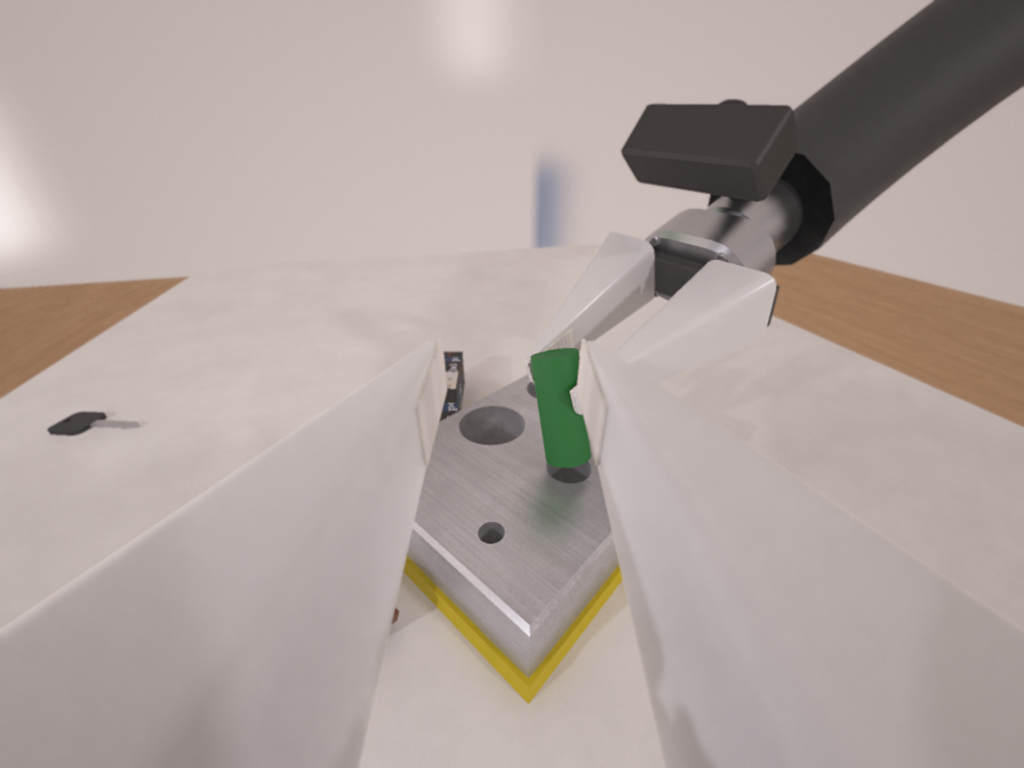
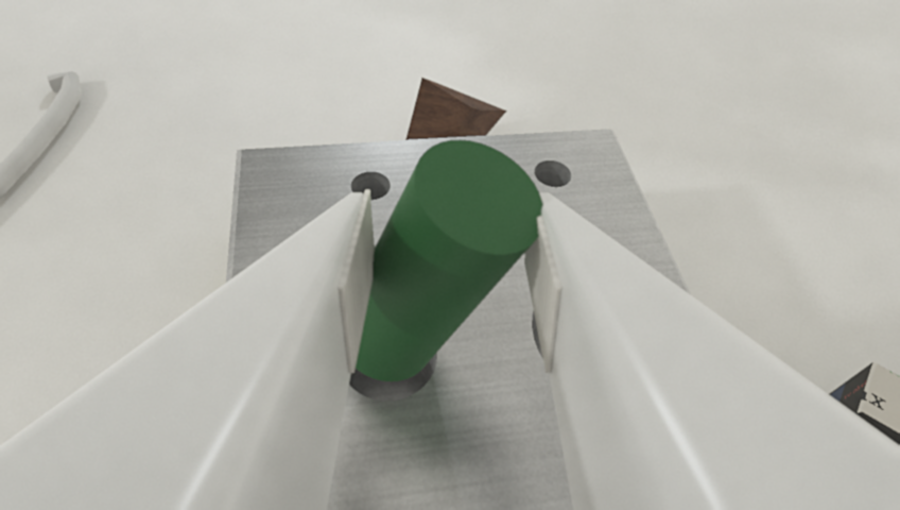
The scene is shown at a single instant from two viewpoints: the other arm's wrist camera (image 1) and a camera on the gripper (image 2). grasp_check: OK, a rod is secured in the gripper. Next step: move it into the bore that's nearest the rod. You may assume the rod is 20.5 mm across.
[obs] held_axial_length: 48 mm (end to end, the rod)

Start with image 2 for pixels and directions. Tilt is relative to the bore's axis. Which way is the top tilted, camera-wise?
Toward the camera.
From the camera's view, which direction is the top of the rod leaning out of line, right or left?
Right
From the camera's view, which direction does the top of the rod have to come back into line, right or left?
Left
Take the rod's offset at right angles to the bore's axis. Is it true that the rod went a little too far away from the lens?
Yes
